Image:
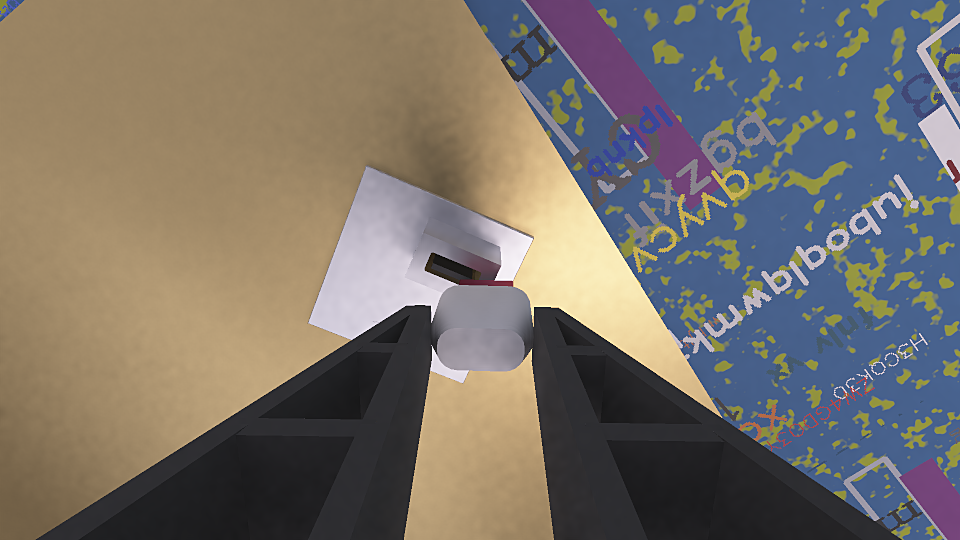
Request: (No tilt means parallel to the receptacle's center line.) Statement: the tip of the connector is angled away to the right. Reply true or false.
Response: true
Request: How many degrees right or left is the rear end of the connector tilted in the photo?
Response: 2° left.
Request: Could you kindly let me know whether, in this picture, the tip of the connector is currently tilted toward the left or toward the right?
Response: The tip is tilted toward the right.
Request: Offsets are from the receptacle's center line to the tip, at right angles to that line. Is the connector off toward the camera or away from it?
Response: away
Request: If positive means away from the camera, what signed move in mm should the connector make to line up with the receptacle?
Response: -2.4 mm
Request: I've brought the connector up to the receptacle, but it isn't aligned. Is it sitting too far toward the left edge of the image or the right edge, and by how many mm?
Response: The right edge, 7.9 mm
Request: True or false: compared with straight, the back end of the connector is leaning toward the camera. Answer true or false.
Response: true
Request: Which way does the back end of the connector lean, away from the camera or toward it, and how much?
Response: Toward the camera, 3 degrees.
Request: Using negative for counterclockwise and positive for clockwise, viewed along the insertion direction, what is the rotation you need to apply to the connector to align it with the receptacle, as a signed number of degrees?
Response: +23°
